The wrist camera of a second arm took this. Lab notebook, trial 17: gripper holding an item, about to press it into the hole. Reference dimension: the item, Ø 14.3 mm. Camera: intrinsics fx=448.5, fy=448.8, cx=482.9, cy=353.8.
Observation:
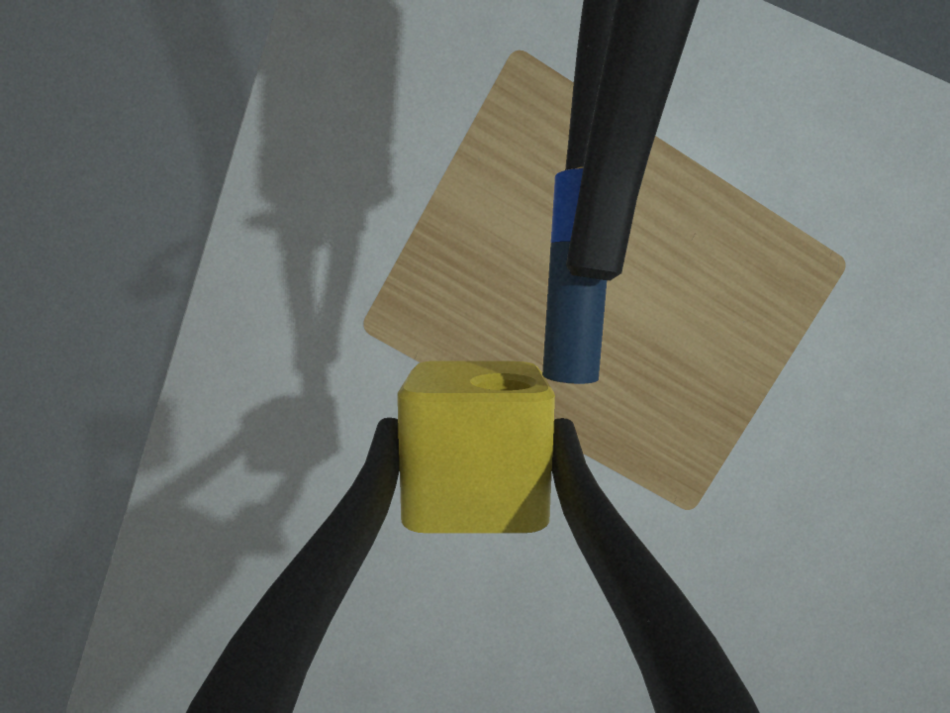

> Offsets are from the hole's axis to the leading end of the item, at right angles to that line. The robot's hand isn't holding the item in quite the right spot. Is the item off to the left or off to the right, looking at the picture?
It's off to the right.

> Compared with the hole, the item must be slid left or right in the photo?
Left

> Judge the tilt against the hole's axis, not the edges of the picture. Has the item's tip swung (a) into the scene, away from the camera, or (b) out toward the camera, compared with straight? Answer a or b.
b

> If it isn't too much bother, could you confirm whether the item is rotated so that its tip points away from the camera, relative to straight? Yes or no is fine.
No

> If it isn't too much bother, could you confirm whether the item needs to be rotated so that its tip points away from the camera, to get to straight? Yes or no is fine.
Yes

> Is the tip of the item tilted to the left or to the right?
The tip is tilted to the left.

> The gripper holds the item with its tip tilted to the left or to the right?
The tip is tilted to the left.

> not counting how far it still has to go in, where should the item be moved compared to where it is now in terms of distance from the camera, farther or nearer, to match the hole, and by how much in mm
farther, 2 mm
